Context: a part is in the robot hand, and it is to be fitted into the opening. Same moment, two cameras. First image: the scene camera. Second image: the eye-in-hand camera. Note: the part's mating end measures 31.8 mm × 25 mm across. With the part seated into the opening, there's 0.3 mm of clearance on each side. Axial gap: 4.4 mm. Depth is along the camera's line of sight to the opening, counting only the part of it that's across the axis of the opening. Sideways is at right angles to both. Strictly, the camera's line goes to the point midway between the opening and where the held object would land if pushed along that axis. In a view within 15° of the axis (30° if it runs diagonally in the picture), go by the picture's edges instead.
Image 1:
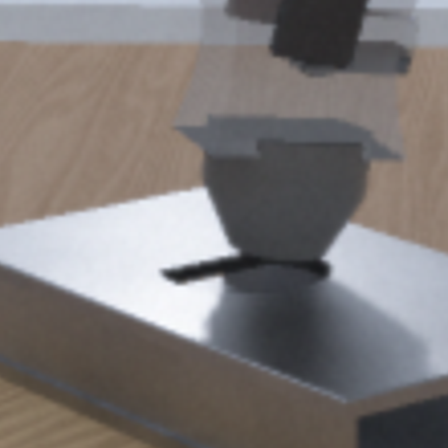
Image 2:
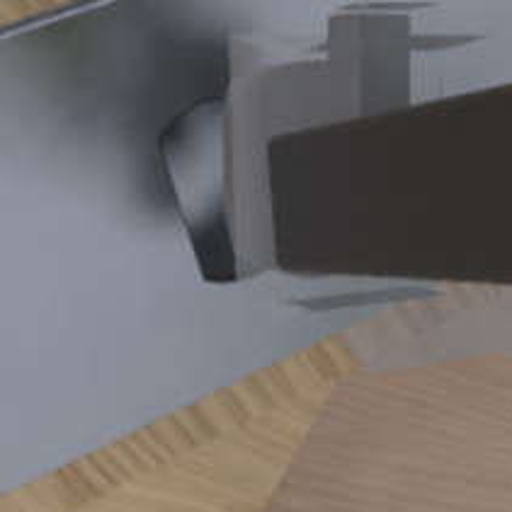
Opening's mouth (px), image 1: (245,269)
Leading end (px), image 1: (277,247)
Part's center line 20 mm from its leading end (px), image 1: (288,145)
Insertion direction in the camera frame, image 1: [0.01, 0.95, 0.32]
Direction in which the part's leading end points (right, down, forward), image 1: [-0.10, 0.95, 0.29]
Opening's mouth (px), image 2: (231,191)
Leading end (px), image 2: (253,162)
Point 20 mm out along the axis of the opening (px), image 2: (280,215)
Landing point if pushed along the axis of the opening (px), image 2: (243,158)
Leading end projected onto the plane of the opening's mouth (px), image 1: (277,269)

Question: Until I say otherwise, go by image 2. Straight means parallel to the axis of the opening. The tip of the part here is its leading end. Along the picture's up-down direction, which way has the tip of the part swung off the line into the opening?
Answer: Downward

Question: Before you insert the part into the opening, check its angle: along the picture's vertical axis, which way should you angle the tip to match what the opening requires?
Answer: Up

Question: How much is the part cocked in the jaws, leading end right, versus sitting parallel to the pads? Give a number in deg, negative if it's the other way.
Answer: +4

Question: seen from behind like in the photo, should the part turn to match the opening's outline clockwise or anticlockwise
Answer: anticlockwise

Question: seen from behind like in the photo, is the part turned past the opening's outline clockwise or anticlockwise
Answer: clockwise

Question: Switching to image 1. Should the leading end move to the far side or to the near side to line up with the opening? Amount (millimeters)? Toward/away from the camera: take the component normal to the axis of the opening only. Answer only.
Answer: 0 mm

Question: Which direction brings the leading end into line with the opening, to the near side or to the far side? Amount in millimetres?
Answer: 0 mm

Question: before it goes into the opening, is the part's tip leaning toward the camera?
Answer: yes
